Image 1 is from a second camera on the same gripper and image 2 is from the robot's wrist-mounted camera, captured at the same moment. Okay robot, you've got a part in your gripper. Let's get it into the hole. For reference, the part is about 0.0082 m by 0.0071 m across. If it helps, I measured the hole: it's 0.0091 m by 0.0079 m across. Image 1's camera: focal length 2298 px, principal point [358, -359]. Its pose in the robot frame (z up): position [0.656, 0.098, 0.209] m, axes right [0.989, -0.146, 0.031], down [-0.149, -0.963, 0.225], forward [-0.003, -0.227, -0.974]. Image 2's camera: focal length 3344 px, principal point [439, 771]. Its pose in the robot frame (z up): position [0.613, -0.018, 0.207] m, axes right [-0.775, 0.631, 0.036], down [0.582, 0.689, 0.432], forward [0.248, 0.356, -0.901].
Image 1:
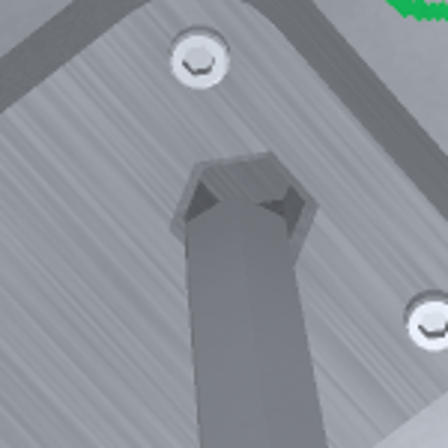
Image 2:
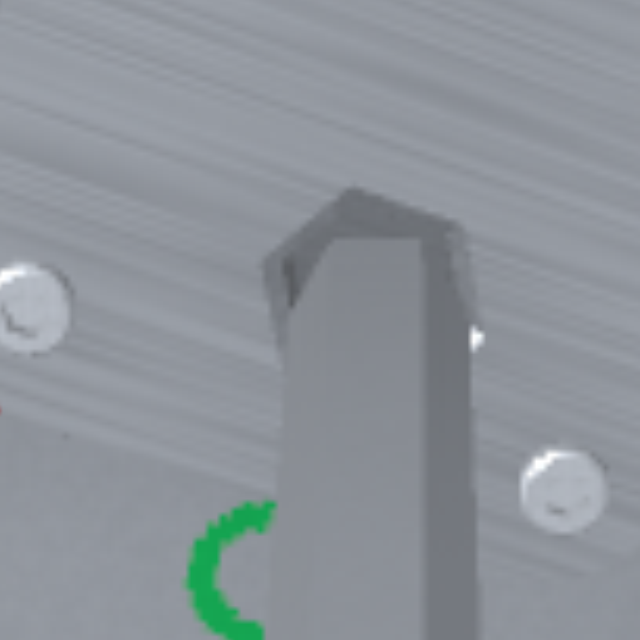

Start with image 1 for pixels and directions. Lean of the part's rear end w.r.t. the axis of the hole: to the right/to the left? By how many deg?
right, 4°

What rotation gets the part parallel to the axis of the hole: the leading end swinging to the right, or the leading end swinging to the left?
right

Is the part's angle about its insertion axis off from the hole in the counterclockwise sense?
Yes.

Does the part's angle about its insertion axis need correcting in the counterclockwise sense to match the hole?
No.

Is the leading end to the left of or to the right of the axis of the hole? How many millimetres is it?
left, 0.5 mm

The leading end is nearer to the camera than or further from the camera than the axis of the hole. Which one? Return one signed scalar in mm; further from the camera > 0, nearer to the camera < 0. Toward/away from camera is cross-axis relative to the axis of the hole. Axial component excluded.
0.5

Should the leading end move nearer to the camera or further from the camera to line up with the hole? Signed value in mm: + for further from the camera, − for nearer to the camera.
-0.5

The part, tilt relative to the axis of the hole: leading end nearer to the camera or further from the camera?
further

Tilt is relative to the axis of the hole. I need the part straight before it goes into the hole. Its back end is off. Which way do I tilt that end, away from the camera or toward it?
Away from the camera.
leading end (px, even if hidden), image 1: [235, 245]
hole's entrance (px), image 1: [243, 217]
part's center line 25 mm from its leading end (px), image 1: [257, 415]
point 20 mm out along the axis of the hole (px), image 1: [238, 363]
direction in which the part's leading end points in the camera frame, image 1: [-0.11, -0.15, 0.98]
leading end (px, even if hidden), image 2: [379, 307]
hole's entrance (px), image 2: [373, 299]
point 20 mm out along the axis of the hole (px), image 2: [381, 447]
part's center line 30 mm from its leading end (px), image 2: [372, 622]
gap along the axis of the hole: 3.3 mm
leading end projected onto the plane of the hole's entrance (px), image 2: [377, 285]
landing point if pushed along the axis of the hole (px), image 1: [236, 223]

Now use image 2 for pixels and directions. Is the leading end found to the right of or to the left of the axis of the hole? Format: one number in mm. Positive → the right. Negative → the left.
0.3
